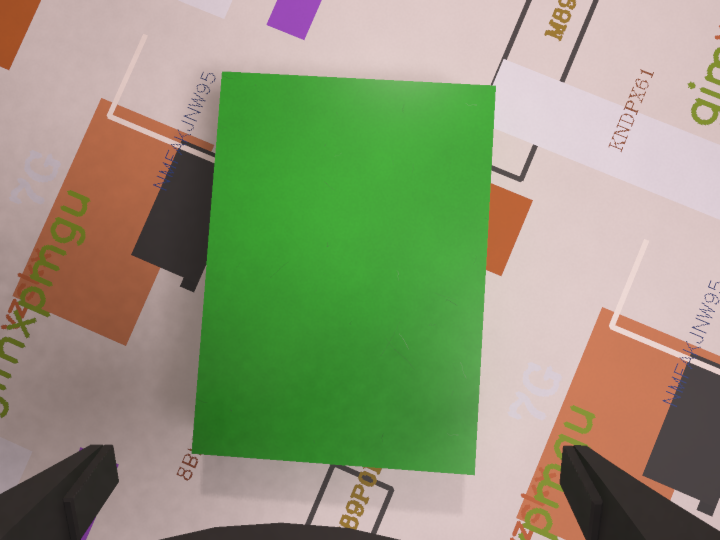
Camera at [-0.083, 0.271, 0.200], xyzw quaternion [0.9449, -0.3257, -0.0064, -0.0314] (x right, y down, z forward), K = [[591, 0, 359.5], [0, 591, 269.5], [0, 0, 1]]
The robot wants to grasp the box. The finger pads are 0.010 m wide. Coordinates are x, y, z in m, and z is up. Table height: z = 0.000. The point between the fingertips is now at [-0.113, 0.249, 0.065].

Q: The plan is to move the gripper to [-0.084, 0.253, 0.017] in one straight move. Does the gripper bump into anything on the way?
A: Yes.

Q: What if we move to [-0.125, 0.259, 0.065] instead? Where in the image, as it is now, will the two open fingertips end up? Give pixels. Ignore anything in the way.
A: [51, 458] and [491, 459]
